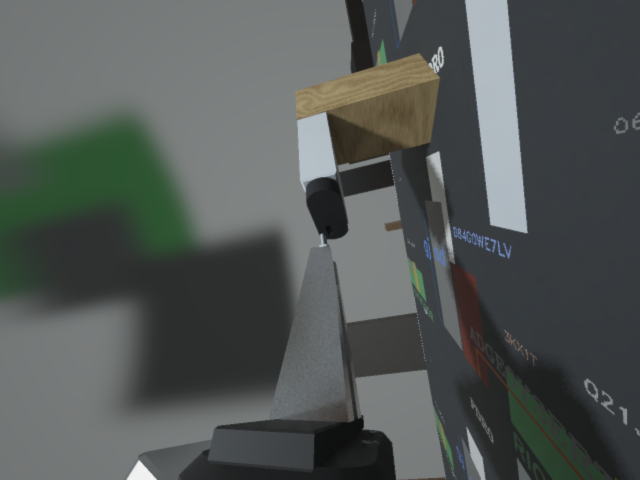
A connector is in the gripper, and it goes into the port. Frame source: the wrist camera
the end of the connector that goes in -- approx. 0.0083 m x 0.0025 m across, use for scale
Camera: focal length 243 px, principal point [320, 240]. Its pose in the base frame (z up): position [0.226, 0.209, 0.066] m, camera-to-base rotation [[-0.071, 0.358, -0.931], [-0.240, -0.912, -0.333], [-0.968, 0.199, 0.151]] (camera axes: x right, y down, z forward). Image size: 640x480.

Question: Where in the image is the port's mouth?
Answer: [329, 230]
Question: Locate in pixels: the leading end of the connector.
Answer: [323, 236]
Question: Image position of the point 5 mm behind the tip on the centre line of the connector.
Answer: [324, 244]
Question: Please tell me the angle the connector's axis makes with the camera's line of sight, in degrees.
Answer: 64°
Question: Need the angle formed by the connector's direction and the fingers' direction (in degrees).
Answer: 11°
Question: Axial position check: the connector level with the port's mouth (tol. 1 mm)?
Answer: no
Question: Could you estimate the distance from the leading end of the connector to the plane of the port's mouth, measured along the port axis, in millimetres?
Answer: 6.1 mm
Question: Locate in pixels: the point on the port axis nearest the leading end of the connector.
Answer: [330, 238]
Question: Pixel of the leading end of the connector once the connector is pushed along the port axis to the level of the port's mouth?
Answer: [322, 228]
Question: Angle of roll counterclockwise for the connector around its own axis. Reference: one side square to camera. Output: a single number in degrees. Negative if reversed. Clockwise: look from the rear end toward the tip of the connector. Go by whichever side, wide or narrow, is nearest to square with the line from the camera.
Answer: 8
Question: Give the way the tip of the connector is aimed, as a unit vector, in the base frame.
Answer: [-0.72, 0.70, -0.01]
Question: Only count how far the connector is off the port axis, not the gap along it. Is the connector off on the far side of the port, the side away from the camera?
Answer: No
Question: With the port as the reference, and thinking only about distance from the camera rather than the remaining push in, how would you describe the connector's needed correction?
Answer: Further from the camera
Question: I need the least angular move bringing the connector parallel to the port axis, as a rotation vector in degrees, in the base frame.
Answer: [0, 0, 10]
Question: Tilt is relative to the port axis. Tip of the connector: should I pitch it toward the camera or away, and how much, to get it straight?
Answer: Away, 10°
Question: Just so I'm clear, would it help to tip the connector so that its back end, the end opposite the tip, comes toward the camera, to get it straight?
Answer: Yes
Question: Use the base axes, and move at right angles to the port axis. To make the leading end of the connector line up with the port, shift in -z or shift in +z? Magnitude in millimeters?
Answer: -z, 3.2 mm
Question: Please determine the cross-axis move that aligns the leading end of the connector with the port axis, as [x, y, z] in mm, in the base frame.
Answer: [-1.9, -2.7, -3.2]
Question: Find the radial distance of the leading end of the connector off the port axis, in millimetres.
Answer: 4.6 mm
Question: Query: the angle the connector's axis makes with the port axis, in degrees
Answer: 10°
